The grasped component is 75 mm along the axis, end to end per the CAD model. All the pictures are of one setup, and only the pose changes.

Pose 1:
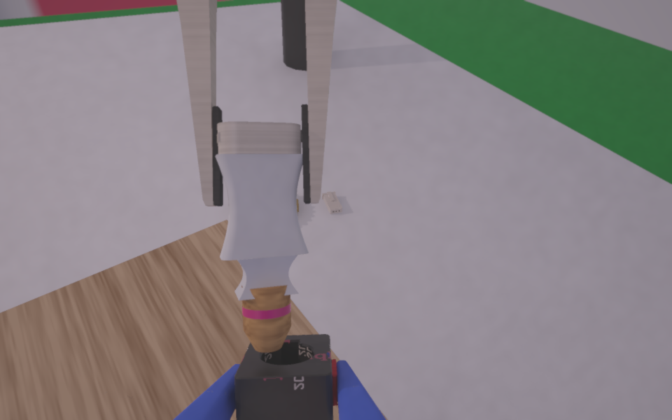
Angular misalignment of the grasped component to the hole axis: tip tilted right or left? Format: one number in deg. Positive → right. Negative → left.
0

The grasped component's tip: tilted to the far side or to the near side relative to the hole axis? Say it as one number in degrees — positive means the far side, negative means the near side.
0

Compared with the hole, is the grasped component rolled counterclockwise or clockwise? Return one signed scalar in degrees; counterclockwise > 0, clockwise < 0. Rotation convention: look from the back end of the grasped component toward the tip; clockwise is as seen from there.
18

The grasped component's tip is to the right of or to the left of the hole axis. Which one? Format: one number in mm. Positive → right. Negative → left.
-6.5

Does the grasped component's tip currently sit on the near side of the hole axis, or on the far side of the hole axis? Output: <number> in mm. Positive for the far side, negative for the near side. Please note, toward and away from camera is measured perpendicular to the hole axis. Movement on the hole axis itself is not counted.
-4.5

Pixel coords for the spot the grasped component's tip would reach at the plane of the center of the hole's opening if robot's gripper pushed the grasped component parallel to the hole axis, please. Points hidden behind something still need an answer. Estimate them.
(268, 359)

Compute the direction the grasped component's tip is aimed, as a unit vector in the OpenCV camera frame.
[0.03, 1.00, 0.06]

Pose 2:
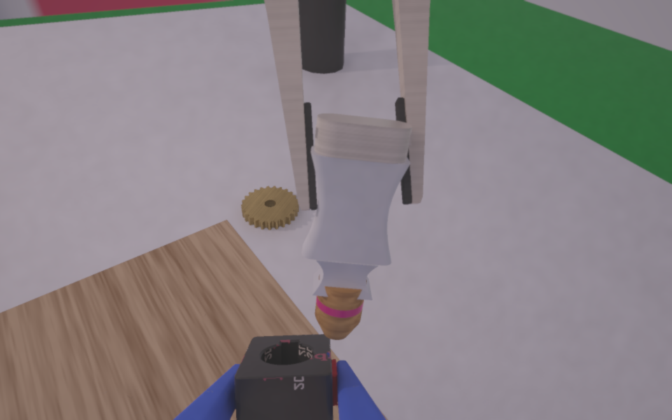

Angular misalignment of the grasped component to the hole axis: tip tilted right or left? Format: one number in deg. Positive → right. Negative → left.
-6

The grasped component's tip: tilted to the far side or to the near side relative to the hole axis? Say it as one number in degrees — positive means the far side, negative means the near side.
20

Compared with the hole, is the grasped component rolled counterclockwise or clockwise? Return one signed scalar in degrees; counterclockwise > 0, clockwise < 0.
0

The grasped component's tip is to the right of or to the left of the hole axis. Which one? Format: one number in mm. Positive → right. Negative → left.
17.2

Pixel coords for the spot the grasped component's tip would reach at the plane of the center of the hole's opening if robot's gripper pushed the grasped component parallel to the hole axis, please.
(336, 350)

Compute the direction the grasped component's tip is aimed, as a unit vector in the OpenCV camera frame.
[-0.11, 0.91, 0.39]

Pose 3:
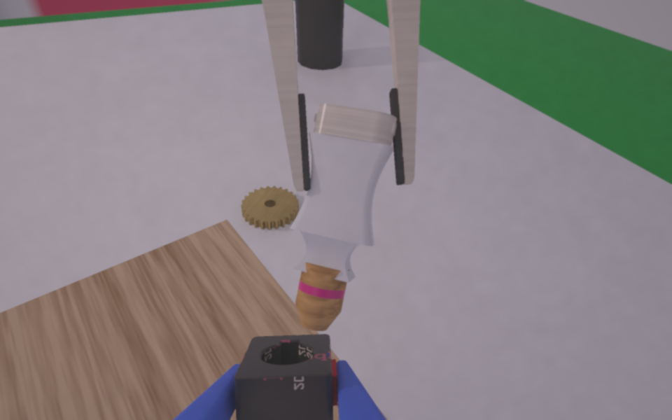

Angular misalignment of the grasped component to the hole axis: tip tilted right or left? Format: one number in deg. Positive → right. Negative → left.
-13

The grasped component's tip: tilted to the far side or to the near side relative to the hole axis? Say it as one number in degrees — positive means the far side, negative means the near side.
0

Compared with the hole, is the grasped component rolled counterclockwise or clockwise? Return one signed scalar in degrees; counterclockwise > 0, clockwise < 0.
-14

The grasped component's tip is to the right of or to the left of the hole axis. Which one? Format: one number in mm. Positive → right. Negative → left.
9.6

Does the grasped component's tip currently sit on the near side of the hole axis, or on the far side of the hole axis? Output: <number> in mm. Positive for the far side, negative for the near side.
-3.7

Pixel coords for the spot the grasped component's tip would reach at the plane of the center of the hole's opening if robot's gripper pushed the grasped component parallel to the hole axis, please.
(315, 355)

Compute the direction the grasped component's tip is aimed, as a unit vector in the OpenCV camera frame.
[-0.20, 0.98, 0.04]
